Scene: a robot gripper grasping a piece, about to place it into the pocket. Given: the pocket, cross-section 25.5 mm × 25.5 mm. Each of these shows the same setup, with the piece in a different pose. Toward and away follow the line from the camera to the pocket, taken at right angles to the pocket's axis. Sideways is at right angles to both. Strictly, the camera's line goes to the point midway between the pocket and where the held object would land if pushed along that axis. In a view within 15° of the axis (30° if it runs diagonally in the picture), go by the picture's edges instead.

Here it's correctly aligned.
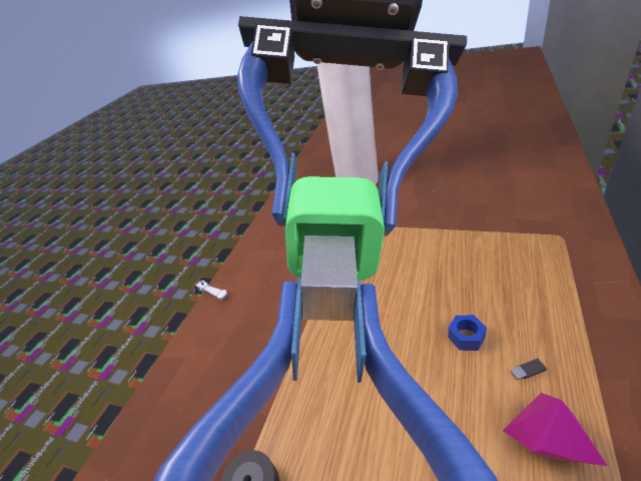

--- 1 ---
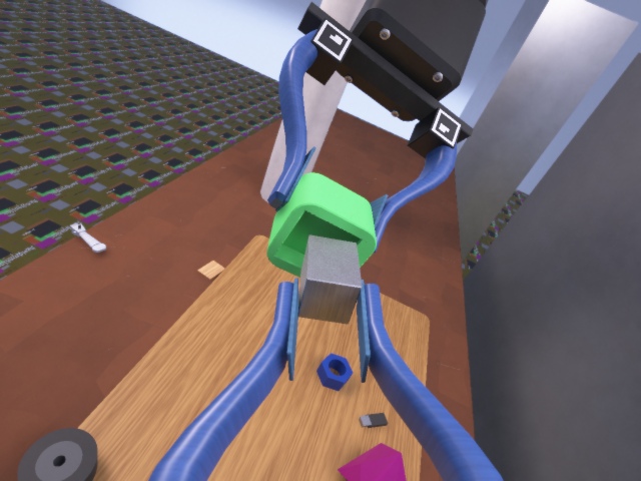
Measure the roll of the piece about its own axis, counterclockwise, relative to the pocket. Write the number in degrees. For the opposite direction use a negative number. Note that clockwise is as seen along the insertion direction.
19
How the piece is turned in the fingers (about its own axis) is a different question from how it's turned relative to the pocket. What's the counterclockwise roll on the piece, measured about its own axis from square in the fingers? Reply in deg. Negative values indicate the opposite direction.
-11
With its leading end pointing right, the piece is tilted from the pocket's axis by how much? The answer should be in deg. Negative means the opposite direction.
-1
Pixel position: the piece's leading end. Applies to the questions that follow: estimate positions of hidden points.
[327, 257]
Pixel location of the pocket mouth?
[317, 247]

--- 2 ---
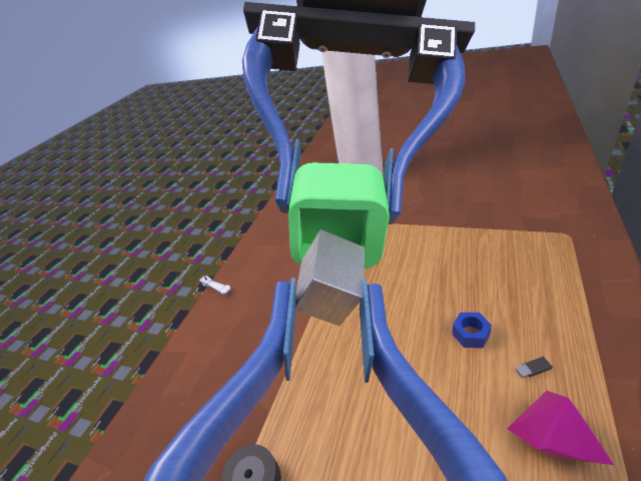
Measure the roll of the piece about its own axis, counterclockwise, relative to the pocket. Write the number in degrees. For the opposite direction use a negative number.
-23
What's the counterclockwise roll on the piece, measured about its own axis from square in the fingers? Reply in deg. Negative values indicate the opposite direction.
-23
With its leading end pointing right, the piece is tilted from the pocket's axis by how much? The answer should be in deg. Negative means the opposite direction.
3
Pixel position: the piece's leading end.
[332, 253]
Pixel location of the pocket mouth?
[332, 236]

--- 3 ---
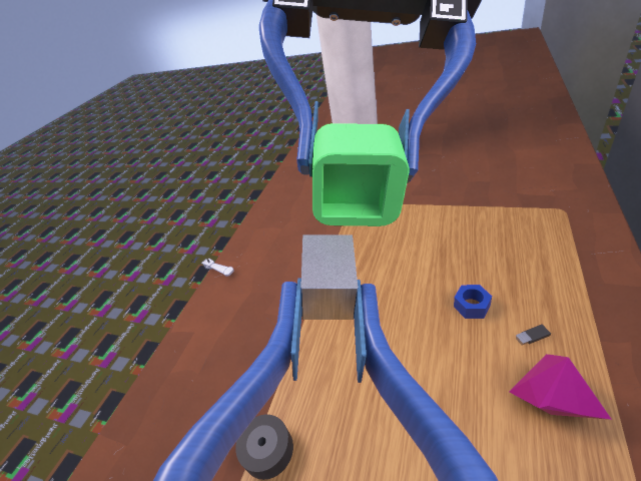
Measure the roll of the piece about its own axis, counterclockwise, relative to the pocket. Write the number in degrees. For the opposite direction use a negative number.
0
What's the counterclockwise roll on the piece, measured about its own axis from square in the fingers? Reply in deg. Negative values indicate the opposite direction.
0
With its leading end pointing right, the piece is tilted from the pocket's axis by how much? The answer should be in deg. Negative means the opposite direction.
-1
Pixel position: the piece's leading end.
[327, 251]
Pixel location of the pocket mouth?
[354, 192]

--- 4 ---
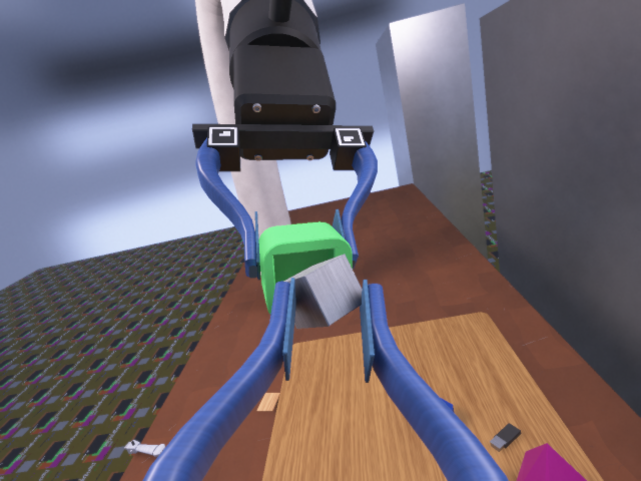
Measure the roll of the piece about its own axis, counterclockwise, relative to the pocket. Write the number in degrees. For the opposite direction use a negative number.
16
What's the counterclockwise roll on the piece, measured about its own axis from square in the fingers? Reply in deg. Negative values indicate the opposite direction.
32
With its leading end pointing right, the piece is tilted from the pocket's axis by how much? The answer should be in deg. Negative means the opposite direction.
-27
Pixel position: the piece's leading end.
[304, 296]
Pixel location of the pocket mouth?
[305, 280]

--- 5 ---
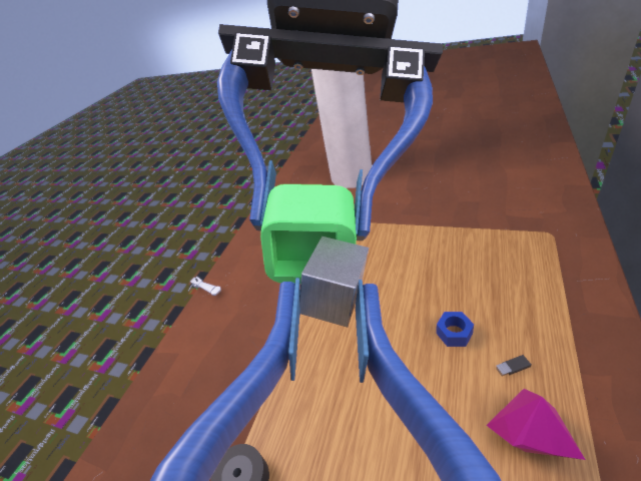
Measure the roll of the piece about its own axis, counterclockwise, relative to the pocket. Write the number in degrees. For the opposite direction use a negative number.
-4
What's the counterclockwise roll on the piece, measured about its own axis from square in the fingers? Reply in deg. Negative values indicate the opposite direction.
-5
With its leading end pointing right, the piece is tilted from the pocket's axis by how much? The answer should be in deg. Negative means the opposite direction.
15
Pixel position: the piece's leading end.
[342, 260]
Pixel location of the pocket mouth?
[303, 255]

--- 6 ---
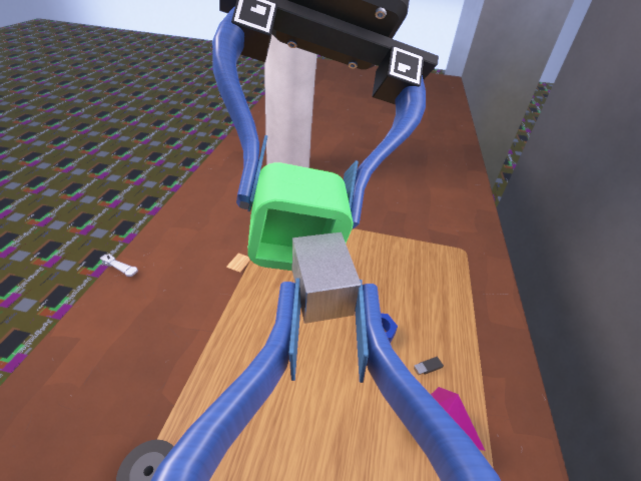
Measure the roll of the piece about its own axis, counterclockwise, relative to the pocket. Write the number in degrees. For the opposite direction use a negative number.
12
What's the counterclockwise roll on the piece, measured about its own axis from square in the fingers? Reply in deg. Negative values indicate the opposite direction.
-3
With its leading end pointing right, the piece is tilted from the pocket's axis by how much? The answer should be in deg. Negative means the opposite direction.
-9
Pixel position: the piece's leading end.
[315, 251]
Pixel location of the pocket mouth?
[294, 239]

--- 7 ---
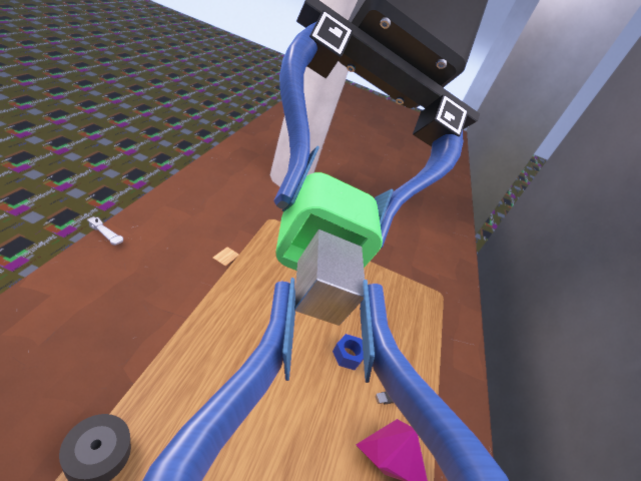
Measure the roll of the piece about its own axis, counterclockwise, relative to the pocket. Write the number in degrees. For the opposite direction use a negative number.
1
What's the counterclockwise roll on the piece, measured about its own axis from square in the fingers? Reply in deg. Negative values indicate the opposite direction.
-26
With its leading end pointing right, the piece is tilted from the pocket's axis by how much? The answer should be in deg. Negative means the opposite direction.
0
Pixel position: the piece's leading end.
[329, 253]
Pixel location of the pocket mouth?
[324, 247]
